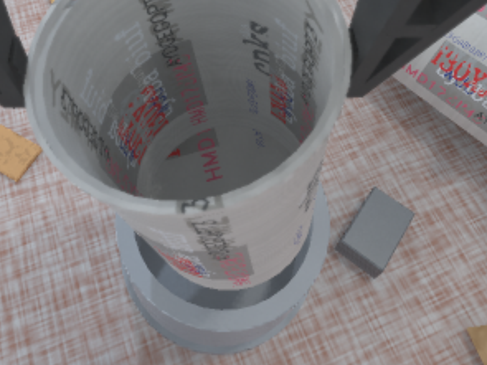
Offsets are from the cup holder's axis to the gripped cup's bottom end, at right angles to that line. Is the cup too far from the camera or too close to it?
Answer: Too close to the camera, by 1.6 mm.
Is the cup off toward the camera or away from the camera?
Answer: toward the camera
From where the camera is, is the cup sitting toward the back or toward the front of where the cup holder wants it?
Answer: front
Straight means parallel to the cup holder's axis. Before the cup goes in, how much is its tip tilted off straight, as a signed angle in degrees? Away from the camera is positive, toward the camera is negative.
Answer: +3.7°
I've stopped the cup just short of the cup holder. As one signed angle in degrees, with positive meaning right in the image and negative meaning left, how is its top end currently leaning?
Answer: -8.0°
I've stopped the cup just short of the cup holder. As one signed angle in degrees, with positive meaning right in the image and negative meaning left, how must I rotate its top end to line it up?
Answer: 8.0°
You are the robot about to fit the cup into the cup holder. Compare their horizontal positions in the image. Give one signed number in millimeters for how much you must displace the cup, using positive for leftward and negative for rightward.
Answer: +1.1 mm
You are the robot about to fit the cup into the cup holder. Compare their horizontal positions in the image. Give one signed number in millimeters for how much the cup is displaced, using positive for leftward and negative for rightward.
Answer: -1.1 mm
